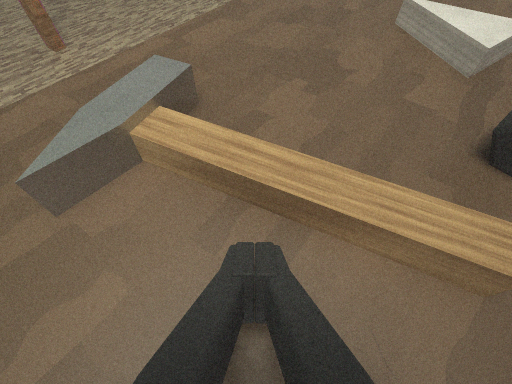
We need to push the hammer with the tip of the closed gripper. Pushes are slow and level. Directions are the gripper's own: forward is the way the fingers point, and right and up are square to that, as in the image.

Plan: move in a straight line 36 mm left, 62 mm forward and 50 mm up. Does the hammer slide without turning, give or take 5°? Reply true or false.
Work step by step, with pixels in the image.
The push goes from [254, 263] to [196, 134].
In the image, it goes mostly up.
The center of mass is at [148, 123].
The push's line passes right of the center of mass.
Pushing up, right of the center of mass, turns it counterclockwise.
Answer: false

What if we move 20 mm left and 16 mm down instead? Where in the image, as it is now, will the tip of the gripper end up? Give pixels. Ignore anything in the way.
[210, 294]

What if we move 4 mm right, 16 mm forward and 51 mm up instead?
[264, 139]

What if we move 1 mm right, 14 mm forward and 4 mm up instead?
[257, 241]

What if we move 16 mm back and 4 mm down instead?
[254, 294]

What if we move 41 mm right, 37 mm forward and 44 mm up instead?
[334, 151]
